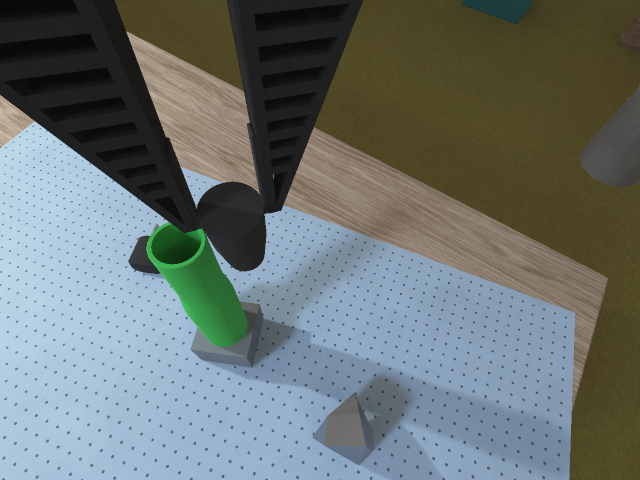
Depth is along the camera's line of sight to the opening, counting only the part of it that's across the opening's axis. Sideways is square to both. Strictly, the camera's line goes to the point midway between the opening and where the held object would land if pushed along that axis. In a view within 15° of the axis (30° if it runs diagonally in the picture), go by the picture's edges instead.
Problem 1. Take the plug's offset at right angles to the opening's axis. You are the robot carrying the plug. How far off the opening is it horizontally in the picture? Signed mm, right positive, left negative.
+25.5 mm
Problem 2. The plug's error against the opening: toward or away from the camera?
Toward
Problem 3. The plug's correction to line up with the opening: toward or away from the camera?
Away
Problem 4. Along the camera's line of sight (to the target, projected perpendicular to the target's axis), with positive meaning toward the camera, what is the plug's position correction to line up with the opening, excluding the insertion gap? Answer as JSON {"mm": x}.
{"mm": -20.1}
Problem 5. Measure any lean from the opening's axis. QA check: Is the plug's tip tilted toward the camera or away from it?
The tip is tilted 5.1° away from the camera.
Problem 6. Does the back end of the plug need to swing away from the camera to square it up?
Yes
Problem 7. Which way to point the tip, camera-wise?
Toward the camera.
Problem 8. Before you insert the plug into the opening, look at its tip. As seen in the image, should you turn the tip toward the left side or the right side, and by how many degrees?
The left side, 2.2 degrees
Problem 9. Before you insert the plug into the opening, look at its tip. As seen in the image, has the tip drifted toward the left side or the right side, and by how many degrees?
The right side, 2.2 degrees
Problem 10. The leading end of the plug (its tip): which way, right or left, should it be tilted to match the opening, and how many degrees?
Left, 2.2°
